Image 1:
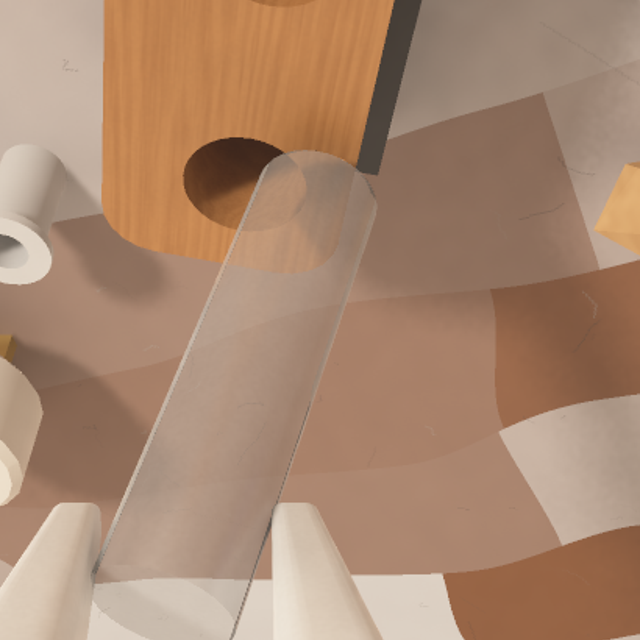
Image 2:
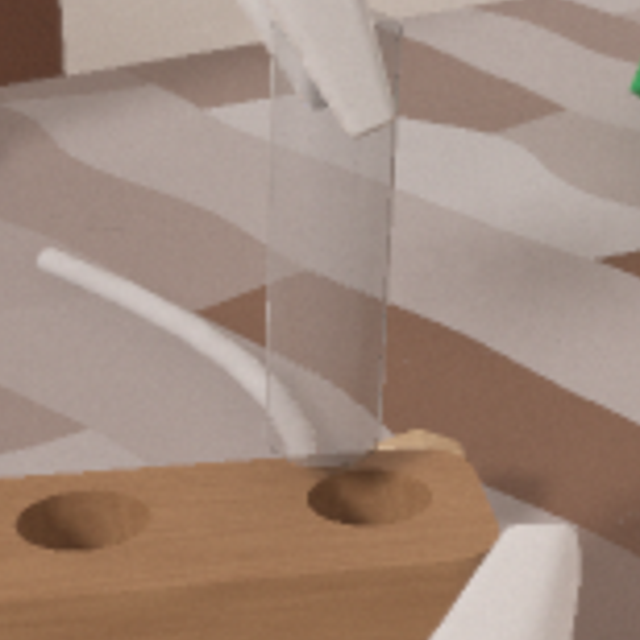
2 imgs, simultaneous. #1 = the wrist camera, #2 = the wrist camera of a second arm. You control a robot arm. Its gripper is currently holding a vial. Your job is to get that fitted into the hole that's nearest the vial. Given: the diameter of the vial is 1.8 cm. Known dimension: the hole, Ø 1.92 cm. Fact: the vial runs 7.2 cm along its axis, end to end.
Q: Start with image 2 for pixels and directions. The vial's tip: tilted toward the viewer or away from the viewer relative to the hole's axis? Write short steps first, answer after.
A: If it were straight, the vial would be seen about 64° from end-on
It's seen about 55° from end-on
Its rear end leans 64 - 55 = 9° toward the viewer, so its tip points away from the viewer
Answer: Away
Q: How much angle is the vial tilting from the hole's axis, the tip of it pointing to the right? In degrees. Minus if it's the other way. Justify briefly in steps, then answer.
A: Tip at (322, 440)
50 mm back along its center line: (332, 162)
If it were straight, that would be at (319, 143)
The difference has a component of 13.1 px to the right
At about 6.93 px/mm, that's 13.1 / 6.93 = 1.9 mm
Its rear end leans asin(1.9 / 50) = 2° that way, so its tip points to the left
Answer: -2
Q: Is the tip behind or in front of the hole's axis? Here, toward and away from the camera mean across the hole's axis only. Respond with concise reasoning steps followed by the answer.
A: Image 2: tip at (322, 440), hole at (369, 497)
Image 1: tip at (318, 193), hole at (244, 186)
Let g be the gap along the axis, d the offset away from image 2's camera, and s the offset to the right in image 2
s ≈ -7.2 mm
In image 2 it looks 9.2 mm out along the axis: 0.88 g + 0.47 d + 0.01 s = 9.2
In image 1 it looks 10.9 mm across the axis (right is positive): 1.0 d - 0.08 s = 10.9
Solving: g = 5.0 mm, d = 10.3 mm
Answer: Behind
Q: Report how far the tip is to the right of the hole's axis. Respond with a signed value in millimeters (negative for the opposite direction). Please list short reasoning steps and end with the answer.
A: Tip at (322, 440), hole at (369, 497)
Gap along the axis ≈ 5.0 mm
Pushed straight in, it lands at (323, 467)
Its miss has a component of 46.7 px to the left
Scale that way ≈ 6.46 px/mm
Offset = 46.7 / 6.46 = 7.2 mm
Answer: -7.2
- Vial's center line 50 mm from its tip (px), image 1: (217, 460)
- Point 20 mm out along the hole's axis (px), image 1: (224, 280)
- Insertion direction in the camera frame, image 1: [0.14, -0.79, 0.60]
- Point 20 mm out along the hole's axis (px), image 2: (369, 382)
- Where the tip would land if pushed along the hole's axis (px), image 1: (322, 171)
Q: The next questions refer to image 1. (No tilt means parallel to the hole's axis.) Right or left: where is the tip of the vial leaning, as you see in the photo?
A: right
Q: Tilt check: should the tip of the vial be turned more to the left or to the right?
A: left
